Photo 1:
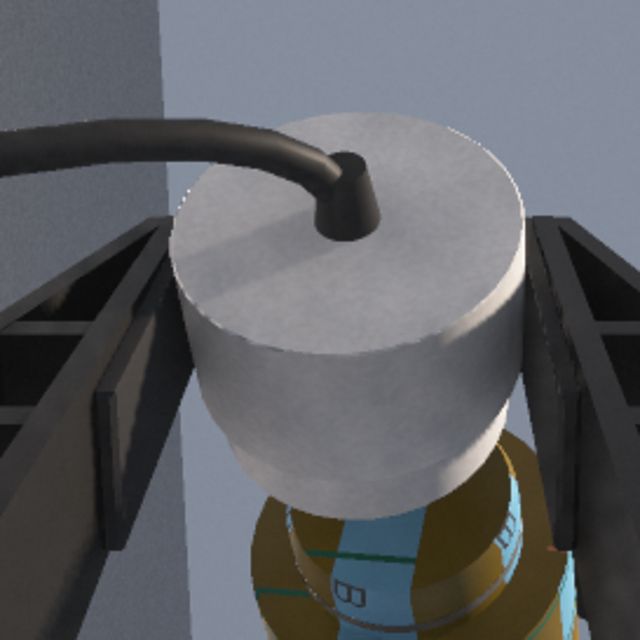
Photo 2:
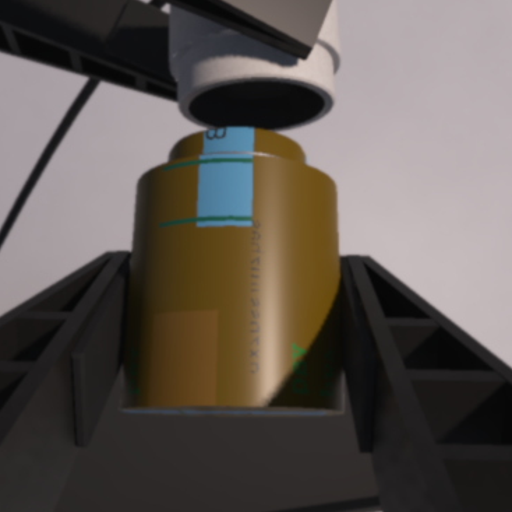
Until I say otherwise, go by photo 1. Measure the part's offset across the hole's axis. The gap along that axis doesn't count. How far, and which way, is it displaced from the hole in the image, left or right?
2.6 mm right

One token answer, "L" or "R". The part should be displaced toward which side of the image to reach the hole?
L

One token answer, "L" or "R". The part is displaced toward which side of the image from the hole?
R

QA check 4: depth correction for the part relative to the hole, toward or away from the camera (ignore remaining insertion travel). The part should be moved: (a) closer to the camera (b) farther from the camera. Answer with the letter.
b

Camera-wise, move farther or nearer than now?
Farther

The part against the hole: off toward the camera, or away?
toward the camera

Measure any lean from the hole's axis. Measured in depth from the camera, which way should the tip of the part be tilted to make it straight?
Toward the camera

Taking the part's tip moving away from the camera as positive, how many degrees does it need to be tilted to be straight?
-4°

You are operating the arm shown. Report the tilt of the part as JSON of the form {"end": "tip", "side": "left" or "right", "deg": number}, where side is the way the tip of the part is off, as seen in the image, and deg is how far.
{"end": "tip", "side": "left", "deg": 4}

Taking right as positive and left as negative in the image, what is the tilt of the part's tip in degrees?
-4°

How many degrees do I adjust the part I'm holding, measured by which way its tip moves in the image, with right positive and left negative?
4°
